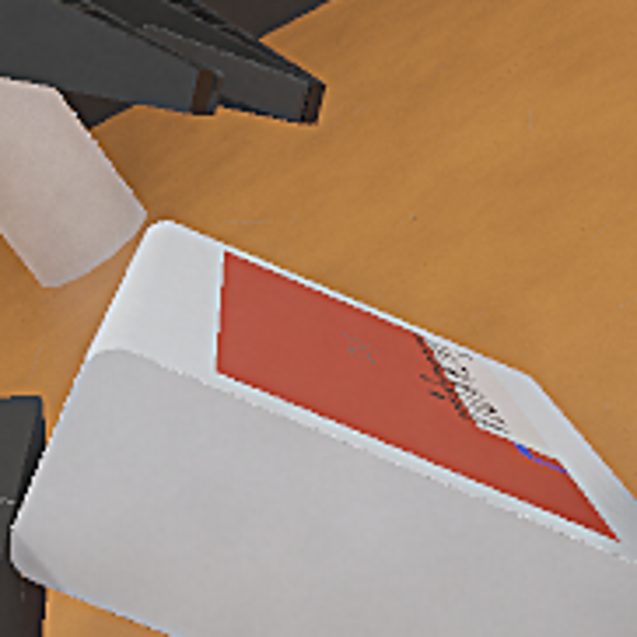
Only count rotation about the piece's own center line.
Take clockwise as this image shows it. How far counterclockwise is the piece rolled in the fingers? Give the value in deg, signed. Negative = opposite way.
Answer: -25
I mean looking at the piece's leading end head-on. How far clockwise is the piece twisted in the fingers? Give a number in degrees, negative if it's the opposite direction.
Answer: -25
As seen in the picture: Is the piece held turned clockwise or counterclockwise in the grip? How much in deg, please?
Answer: clockwise, 25°
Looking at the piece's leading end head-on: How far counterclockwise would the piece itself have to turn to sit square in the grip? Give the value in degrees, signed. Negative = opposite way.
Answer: -25
